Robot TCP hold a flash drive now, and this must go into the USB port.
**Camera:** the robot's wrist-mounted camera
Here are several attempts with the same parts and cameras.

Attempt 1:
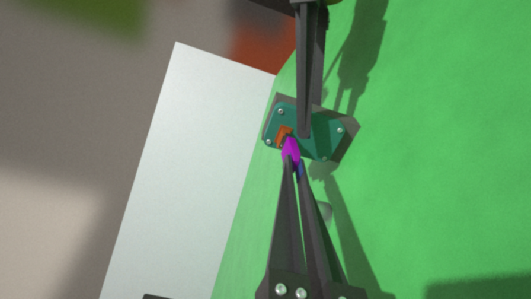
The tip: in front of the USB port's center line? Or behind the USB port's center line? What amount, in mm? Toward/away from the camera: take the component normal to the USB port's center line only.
3.5 mm in front

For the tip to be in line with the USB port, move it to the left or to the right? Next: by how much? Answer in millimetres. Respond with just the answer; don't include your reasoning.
2.1 mm left

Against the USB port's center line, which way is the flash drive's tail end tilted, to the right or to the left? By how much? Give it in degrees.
5 degrees right

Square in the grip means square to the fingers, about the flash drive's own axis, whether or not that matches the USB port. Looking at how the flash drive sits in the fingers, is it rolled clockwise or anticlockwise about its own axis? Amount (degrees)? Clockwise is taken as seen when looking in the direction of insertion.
0 degrees

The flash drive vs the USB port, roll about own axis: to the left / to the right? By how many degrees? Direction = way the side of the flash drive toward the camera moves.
0 degrees
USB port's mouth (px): (283, 142)
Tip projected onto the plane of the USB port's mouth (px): (285, 138)
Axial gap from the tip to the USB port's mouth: 0.5 mm

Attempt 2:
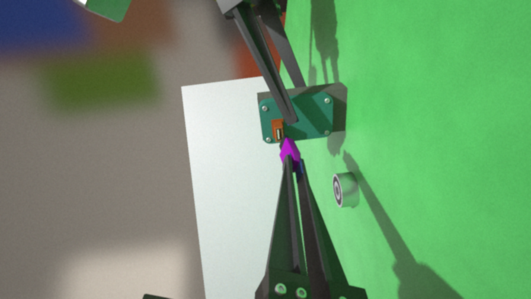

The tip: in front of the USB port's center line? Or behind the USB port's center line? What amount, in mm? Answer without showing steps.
0.8 mm behind

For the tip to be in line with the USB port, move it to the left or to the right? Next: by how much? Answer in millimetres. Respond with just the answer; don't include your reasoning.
2.5 mm left

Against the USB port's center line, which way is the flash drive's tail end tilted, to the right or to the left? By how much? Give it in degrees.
5 degrees right

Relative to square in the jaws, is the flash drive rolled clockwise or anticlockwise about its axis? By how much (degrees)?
0 degrees

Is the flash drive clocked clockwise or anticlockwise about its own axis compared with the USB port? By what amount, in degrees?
25 degrees clockwise
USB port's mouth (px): (279, 134)
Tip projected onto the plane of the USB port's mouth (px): (282, 134)
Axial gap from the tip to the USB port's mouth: 11.4 mm
